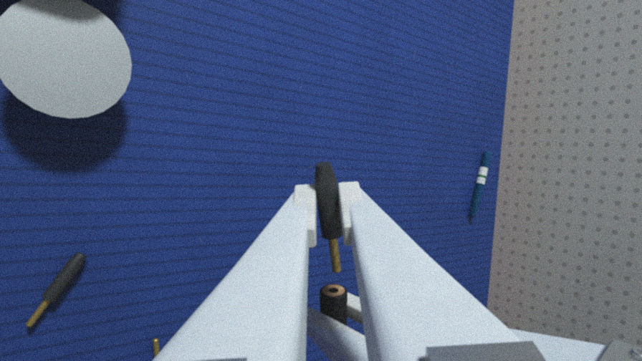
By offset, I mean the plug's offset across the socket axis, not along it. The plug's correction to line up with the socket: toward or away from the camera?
Away
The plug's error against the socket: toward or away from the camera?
Toward
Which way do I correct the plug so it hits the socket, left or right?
left
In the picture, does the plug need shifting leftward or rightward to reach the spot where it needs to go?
It needs shifting leftward.
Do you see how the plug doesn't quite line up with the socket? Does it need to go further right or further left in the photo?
It needs to go further left.
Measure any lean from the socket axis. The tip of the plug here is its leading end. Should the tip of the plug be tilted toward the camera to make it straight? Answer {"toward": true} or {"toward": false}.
{"toward": true}
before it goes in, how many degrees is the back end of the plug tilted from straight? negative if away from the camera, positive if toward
+5.3°
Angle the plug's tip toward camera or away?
toward
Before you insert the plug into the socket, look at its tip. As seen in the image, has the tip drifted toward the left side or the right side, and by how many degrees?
The right side, 6.0 degrees
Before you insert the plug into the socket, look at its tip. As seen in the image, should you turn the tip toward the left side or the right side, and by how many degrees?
The left side, 6.0 degrees
